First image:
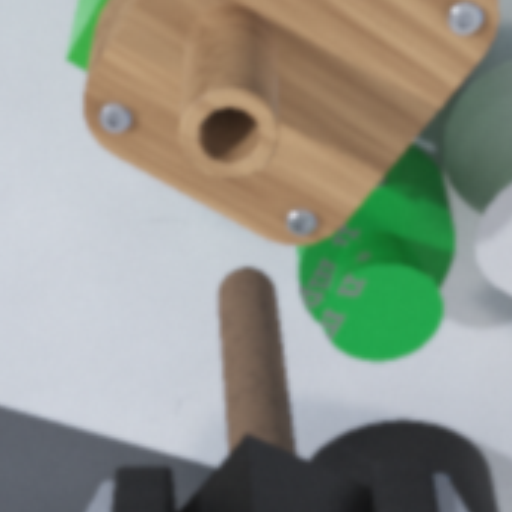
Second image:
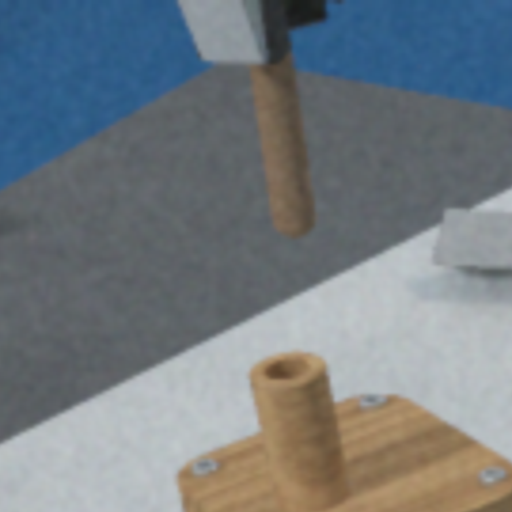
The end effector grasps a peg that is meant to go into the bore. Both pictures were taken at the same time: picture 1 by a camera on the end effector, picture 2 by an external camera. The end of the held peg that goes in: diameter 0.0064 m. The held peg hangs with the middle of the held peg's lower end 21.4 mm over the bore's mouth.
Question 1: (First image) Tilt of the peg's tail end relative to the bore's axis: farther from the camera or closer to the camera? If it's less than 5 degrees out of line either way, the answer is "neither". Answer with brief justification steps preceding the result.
If it were straight, the peg would be seen about 36° from end-on
It's seen about 37° from end-on
Its tail end leans 37 - 36 = 1° farther from the camera, so its tip points closer to the camera
Answer: neither
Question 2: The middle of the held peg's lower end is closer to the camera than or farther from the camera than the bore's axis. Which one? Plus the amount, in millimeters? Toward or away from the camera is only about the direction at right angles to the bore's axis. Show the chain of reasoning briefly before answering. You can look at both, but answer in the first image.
The first image: tip at [245, 279], bore at [229, 136]
The second image: tip at [296, 236], bore at [287, 368]
Let g be the gap along the axis, d the offset away from the first image's camera, and s the offset to the right in the first image
s ≈ 1.9 mm
In the first image it looks 14.7 mm out along the axis: 0.49 g + 0.87 d - 0.01 s = 14.7
In the second image it looks 18.8 mm out along the axis: 0.9 g - 0.23 d + 0.37 s = 18.8
Solving: g = 21.4 mm, d = 4.9 mm
Answer: Farther, 4.9 mm
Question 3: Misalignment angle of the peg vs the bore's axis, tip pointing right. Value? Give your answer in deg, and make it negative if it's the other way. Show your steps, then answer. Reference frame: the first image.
Tip at [245, 279]
30 mm back along its center line: [264, 478]
If it were straight, that would be at [245, 475]
The difference has a component of 19.1 px right
At about 11.04 px/mm, that's 19.1 / 11.04 = 1.7 mm
Its tail end leans asin(1.7 / 30) = 3° that way, so its tip points left
Answer: -3
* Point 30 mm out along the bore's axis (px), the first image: [227, 290]
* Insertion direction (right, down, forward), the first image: [0.04, -0.71, 0.70]
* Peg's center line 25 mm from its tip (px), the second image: [273, 74]
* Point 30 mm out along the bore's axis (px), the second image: [250, 185]
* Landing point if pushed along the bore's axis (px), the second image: [322, 365]
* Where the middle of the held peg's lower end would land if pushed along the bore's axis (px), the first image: [244, 173]
